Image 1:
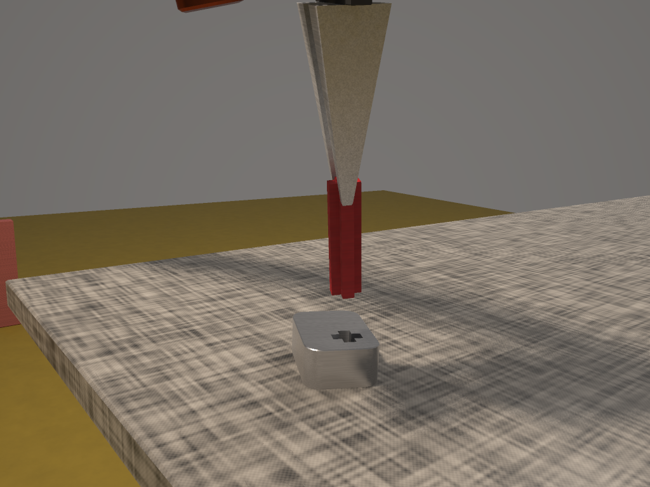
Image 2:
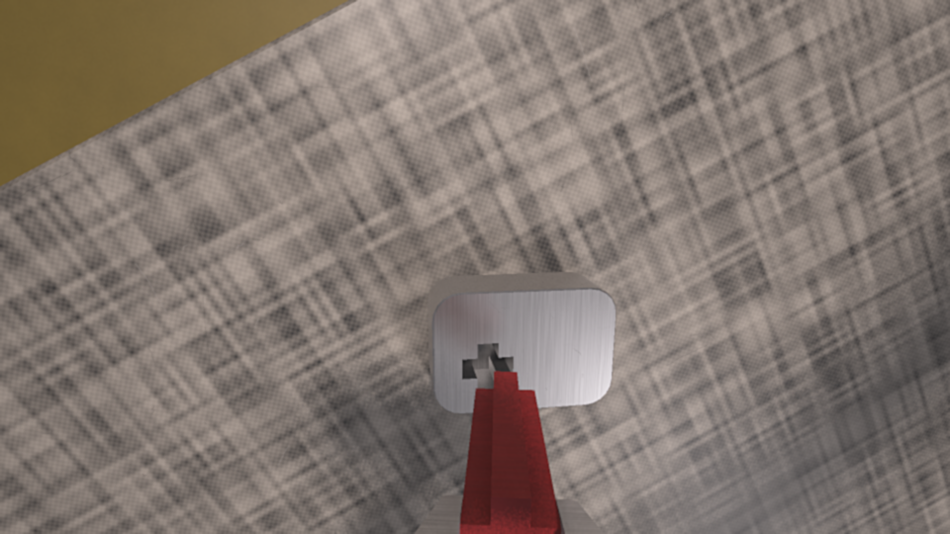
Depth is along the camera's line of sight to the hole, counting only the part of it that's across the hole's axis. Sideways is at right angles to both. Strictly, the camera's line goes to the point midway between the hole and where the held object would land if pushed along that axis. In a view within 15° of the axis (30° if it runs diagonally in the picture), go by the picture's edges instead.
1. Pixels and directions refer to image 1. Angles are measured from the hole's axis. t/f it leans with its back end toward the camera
true

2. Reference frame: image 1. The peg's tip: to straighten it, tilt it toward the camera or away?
Toward, by 12°.

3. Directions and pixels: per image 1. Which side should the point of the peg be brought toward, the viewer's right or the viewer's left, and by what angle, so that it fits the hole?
The viewer's left, 3°

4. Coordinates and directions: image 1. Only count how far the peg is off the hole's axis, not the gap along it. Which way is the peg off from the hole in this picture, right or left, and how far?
Left, 2.3 mm

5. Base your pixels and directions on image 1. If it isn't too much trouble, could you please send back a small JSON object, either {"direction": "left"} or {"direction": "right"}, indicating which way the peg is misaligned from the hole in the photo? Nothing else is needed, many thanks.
{"direction": "left"}

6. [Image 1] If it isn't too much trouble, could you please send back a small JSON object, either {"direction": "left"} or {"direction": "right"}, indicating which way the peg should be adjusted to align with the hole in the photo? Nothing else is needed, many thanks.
{"direction": "right"}
